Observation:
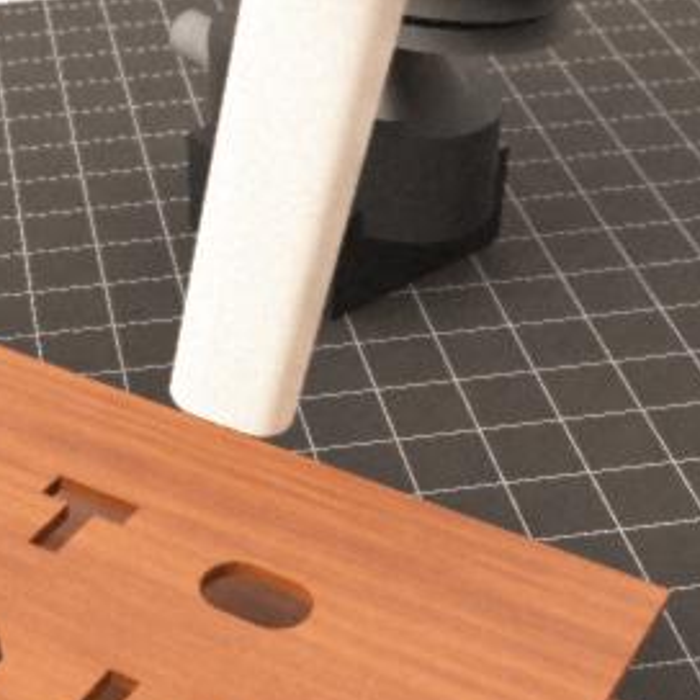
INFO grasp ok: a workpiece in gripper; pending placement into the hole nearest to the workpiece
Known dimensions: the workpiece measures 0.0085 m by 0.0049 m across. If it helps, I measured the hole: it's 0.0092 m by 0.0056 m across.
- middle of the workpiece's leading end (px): (231, 405)
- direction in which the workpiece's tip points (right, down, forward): [-0.14, 0.64, 0.75]
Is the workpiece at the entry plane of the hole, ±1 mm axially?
no
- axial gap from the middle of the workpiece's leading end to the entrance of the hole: 19.3 mm
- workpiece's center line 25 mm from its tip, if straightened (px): (227, 48)
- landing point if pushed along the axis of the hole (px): (234, 609)
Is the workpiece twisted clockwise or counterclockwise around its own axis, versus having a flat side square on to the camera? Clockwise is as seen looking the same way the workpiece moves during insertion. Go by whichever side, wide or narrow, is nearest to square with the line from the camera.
clockwise
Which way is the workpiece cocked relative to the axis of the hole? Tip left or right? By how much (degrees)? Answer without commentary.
left, 10 degrees
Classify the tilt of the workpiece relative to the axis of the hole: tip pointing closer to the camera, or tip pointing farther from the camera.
farther
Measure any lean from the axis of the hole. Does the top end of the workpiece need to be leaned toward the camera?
No
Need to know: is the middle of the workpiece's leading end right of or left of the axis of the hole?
left
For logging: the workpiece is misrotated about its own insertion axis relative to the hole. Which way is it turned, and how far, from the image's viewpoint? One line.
counterclockwise 13 degrees
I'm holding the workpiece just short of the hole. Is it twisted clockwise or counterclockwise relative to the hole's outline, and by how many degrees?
Counterclockwise, 13 degrees.
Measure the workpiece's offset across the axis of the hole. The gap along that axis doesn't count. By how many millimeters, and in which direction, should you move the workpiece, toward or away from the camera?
1.6 mm away from the camera
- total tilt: 12 degrees
